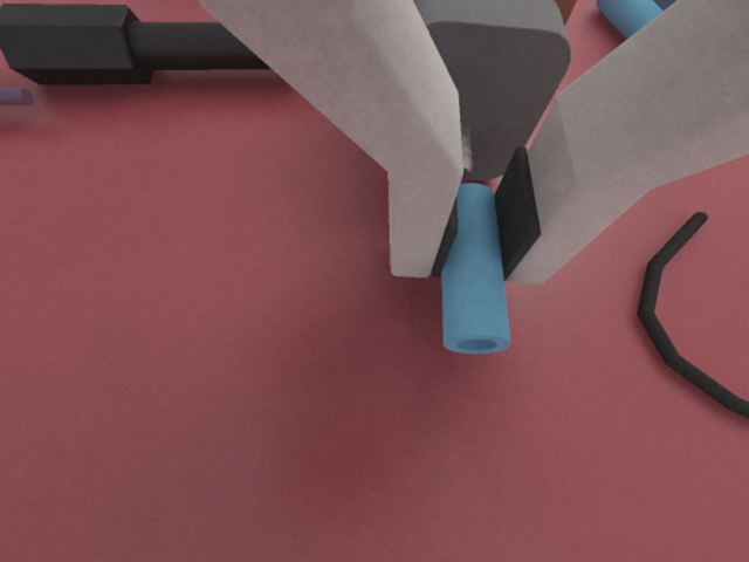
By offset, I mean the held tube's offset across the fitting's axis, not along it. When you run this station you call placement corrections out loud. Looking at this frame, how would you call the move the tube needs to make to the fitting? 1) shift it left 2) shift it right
1
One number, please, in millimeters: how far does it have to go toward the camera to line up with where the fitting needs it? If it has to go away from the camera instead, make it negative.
+0.7 mm
